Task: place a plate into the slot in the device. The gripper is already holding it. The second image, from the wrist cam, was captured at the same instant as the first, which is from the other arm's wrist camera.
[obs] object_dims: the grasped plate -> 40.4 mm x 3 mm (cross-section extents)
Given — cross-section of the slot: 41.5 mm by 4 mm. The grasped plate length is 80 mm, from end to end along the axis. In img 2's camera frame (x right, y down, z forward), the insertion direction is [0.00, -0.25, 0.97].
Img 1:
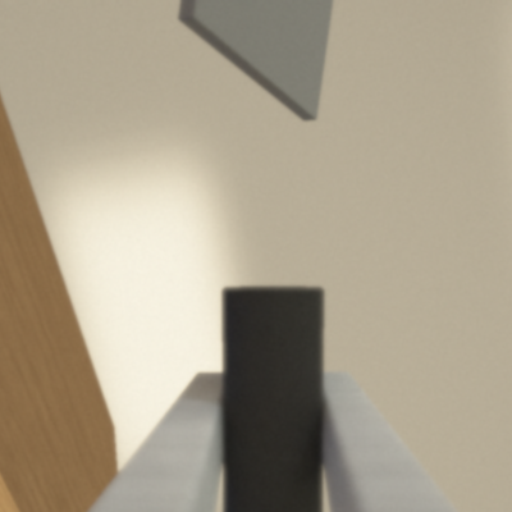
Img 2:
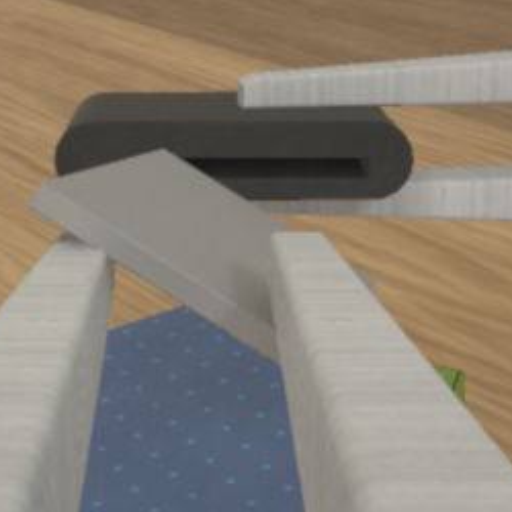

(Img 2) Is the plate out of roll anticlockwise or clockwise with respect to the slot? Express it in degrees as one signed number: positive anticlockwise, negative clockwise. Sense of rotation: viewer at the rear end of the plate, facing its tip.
-31
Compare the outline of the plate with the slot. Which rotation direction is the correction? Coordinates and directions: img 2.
Counterclockwise
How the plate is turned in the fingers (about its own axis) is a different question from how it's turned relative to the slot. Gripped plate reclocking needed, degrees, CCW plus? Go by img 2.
+31°
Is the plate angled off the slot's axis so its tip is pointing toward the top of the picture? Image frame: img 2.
No
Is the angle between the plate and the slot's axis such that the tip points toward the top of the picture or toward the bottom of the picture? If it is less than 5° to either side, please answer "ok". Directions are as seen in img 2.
Down
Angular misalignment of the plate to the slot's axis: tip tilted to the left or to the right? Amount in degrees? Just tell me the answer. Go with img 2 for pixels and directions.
Right, 8°
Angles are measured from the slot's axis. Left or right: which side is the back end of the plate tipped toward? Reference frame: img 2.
Left
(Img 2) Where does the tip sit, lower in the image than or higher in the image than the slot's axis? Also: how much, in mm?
Lower, 1.7 mm
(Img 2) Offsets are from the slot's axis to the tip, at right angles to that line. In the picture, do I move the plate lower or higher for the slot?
Move it higher in the picture.
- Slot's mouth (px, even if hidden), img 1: (265, 289)
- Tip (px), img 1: (255, 76)
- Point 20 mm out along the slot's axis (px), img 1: (265, 171)
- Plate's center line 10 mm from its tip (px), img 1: (263, 19)
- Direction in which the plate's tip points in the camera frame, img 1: [-0.14, 0.99, -0.04]
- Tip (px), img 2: (264, 222)
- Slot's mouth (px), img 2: (260, 167)
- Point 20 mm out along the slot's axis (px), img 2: (266, 190)
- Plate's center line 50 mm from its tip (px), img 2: (230, 261)
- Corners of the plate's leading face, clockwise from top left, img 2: (163, 148), (375, 280), (365, 296), (154, 164)
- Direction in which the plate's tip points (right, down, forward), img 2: [0.14, -0.12, 0.98]
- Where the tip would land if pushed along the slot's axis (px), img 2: (253, 176)
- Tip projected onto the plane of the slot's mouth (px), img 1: (255, 289)
